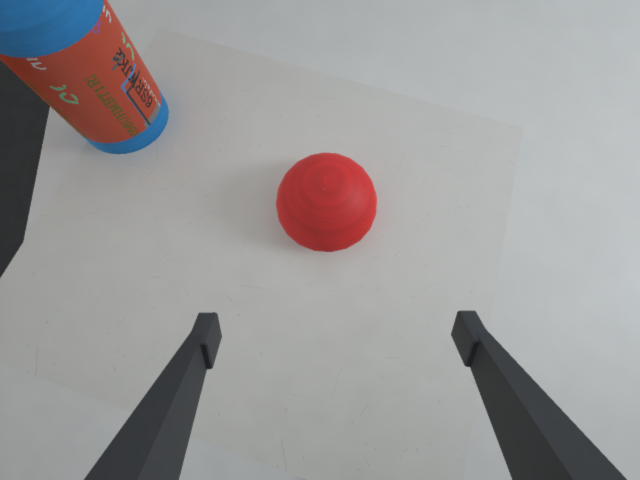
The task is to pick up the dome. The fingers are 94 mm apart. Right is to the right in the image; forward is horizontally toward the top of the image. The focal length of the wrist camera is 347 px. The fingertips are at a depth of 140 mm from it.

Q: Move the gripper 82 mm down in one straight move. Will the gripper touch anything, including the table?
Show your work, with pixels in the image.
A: Path of the gripper's tip: [337, 323] to [329, 334]
Height above the table: 92 mm to 10 mm
Nothing is in the way.
Answer: No.

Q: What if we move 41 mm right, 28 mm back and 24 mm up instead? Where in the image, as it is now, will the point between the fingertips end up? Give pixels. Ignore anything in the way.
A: [473, 408]

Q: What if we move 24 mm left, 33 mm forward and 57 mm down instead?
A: [289, 274]

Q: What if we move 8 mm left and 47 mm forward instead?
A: [317, 214]

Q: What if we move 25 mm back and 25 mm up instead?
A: [343, 398]

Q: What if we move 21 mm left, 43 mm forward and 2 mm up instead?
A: [288, 222]

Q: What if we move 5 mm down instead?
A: [336, 324]

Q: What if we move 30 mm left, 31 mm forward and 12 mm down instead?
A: [270, 257]
